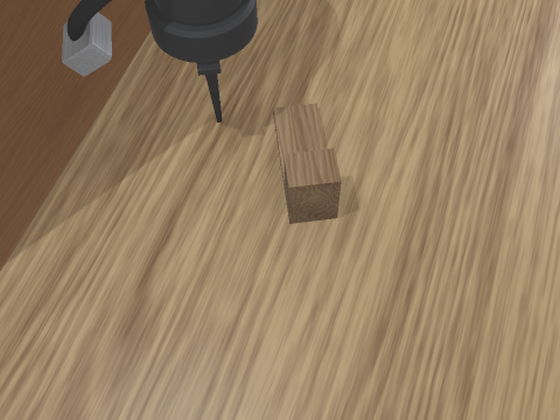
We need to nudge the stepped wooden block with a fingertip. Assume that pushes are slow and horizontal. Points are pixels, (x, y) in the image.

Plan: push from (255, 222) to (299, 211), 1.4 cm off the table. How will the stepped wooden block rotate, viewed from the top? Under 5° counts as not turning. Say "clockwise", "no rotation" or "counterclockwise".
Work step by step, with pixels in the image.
In the image, it goes mostly right.
The center of mass is at (308, 173). Projected to the push's height, it's at (307, 177).
The push's line passes below the center of mass.
Pushing right, below the center of mass, turns it counterclockwise.
Answer: counterclockwise
